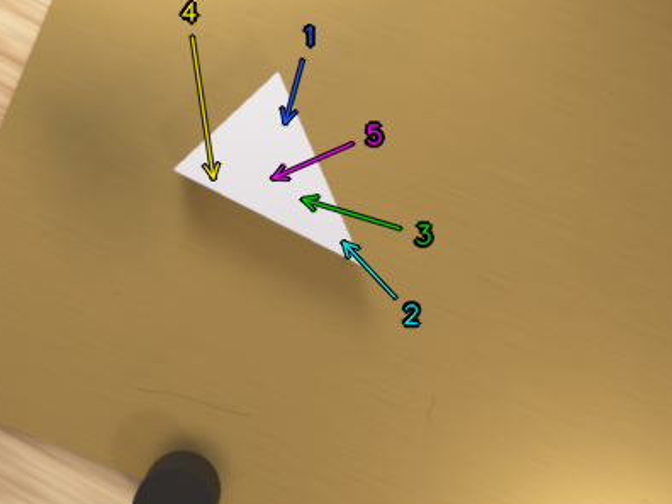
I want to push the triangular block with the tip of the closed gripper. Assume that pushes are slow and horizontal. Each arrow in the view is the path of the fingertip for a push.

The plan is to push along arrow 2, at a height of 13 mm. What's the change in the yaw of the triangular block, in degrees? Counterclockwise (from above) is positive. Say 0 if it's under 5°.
0
